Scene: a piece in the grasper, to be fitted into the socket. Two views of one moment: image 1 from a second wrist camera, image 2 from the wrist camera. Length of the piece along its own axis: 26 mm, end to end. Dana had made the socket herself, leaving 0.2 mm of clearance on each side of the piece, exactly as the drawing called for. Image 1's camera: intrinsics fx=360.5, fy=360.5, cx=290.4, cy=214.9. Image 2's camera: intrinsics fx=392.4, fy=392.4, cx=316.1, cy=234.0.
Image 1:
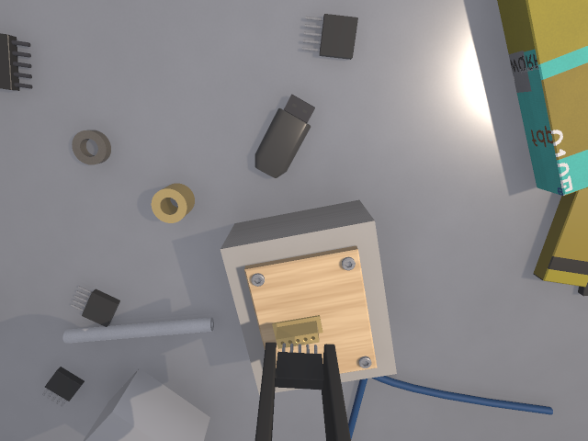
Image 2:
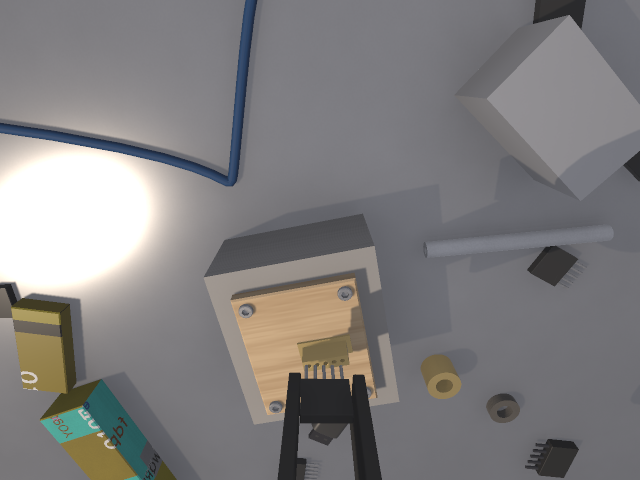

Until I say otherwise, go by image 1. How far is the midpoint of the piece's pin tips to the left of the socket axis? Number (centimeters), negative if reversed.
-0.1
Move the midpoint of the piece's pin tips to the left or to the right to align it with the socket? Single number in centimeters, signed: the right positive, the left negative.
-0.1
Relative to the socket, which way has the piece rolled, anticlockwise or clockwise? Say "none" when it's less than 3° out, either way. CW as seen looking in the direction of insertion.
clockwise
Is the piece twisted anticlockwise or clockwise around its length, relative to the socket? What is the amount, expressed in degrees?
clockwise, 13°
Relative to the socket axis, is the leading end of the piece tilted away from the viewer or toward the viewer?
away
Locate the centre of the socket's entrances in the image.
(297, 340)
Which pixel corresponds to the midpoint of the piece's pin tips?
(299, 345)
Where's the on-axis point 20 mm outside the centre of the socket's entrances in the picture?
(297, 371)
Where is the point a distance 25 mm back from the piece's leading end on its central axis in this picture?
(299, 382)
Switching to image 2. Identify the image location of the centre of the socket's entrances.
(325, 363)
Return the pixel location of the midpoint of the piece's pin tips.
(323, 366)
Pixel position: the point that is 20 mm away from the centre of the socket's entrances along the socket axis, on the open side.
(327, 400)
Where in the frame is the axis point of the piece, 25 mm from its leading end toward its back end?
(326, 417)
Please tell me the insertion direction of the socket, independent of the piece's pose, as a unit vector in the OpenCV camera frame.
[-0.01, -0.37, 0.93]
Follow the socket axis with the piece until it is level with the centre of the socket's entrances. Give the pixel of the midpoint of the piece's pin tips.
(323, 362)
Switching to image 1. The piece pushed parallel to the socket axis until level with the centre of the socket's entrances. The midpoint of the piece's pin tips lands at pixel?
(299, 342)
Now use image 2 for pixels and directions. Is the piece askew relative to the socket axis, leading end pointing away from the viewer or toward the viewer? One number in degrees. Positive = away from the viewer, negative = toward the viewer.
-3
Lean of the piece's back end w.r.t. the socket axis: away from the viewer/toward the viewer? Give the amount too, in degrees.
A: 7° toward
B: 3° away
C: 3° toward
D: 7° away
B
